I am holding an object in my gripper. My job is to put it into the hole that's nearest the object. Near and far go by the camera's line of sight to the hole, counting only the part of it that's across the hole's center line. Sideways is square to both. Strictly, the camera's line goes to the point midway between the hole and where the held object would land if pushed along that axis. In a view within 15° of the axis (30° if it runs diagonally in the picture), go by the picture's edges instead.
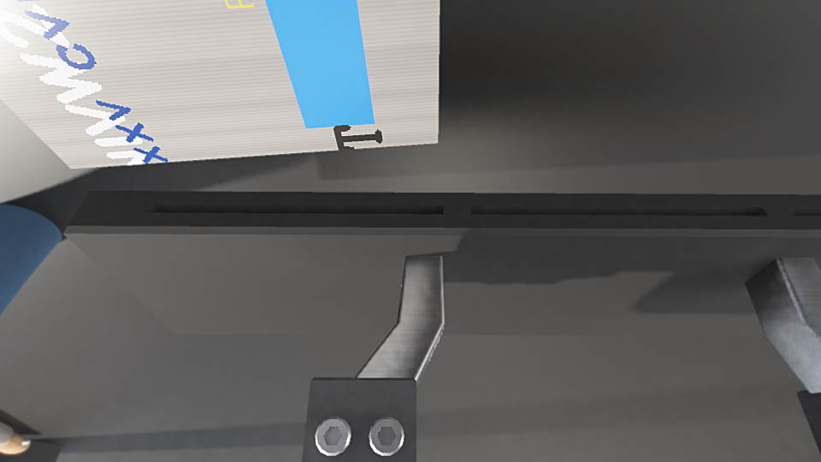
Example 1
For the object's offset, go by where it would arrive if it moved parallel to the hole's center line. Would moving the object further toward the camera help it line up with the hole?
No
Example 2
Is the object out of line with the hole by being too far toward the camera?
Yes
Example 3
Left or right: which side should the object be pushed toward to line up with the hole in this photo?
right
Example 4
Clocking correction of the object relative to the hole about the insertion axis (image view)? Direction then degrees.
CW 3 deg
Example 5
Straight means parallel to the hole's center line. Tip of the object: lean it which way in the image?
Left
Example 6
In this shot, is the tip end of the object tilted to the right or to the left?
It's tilted to the right.
